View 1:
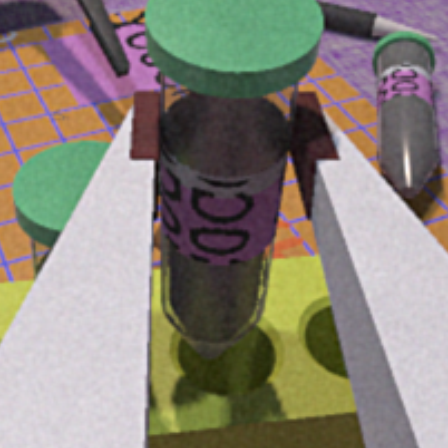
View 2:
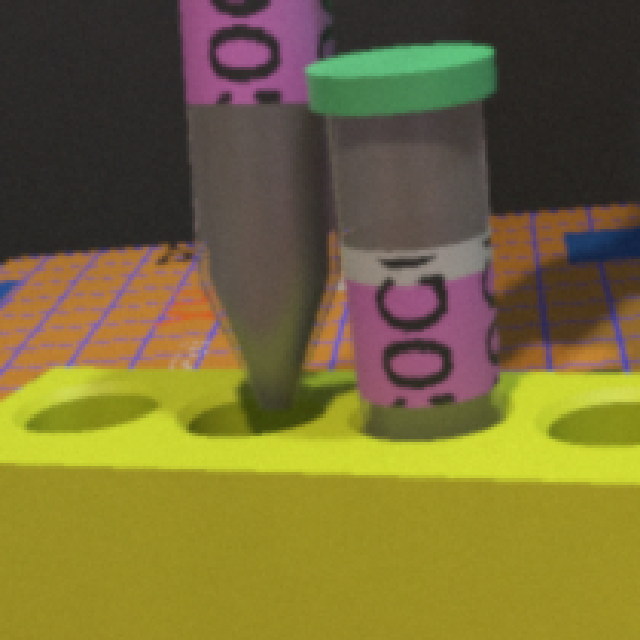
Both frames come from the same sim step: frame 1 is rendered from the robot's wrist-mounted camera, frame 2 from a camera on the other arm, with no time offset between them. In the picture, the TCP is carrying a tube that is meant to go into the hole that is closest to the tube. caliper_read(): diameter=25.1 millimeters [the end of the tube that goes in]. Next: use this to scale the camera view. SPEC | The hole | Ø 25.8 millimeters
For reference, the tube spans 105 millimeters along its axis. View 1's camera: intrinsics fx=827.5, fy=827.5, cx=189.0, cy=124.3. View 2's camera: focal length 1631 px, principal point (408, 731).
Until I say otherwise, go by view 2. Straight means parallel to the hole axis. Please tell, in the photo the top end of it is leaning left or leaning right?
right
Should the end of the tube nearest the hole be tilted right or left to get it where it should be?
right
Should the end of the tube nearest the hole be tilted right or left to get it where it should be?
right
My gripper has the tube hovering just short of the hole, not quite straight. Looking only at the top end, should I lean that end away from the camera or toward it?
Toward the camera.
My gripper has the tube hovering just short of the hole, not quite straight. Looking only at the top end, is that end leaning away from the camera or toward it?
Away from the camera.
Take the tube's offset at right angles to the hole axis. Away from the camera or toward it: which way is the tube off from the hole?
toward
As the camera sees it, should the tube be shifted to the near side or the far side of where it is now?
the far side
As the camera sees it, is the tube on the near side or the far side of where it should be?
the near side
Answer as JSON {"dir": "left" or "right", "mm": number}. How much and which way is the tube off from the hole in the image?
{"dir": "right", "mm": 4.1}
